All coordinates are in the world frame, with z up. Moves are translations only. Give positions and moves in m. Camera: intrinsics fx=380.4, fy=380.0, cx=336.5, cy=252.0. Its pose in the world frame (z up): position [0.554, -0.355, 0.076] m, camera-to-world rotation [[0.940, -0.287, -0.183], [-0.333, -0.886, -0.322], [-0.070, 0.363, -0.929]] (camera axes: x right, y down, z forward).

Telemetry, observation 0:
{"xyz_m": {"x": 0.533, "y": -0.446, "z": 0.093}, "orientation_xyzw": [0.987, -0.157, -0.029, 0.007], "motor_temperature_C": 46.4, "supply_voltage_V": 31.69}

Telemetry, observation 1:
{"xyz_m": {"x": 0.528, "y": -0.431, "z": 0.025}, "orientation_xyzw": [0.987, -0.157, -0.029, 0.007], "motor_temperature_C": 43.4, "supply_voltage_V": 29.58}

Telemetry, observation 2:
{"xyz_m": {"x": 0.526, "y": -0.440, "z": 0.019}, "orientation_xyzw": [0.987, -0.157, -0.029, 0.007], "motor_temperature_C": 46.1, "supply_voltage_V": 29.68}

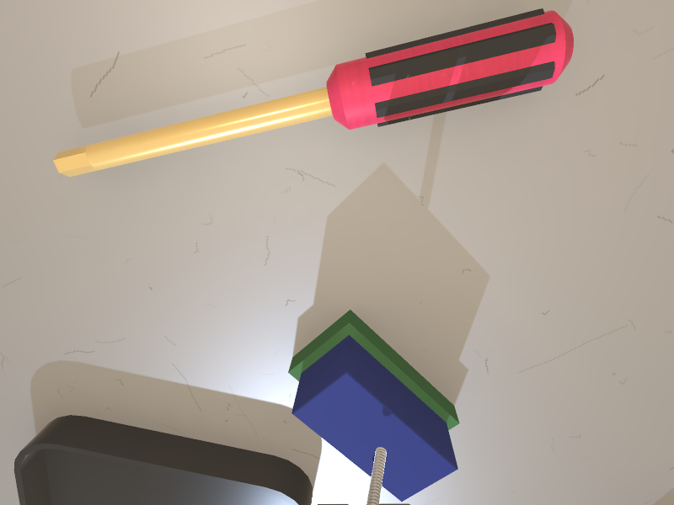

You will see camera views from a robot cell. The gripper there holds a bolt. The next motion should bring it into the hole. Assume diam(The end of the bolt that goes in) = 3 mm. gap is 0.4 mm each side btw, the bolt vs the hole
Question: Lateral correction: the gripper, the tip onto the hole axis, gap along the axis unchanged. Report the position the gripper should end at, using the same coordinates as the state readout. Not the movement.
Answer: {"x": 0.523, "y": -0.448, "z": 0.019}
